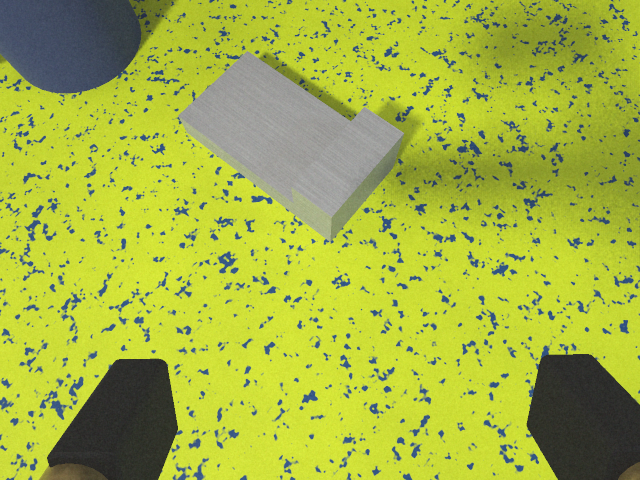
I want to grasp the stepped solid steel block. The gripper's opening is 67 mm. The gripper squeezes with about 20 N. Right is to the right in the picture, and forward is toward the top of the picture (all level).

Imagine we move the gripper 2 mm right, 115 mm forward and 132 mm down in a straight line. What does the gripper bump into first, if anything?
The stepped solid steel block
